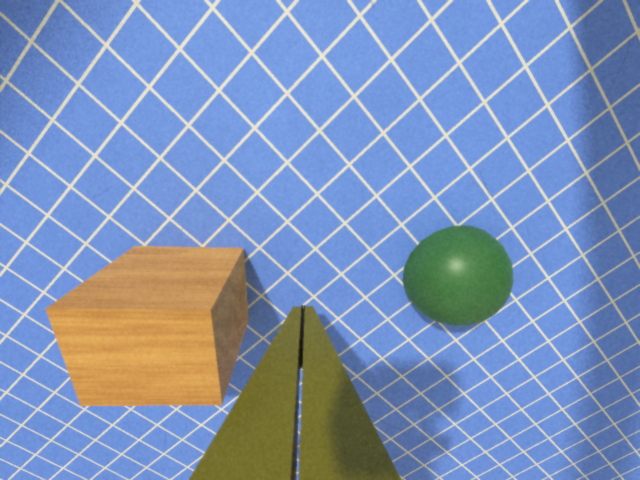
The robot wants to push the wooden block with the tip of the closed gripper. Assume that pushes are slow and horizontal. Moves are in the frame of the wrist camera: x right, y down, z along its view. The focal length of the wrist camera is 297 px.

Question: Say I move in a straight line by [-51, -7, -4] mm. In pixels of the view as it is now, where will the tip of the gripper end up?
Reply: [213, 303]

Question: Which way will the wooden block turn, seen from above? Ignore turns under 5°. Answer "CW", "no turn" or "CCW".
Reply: no turn
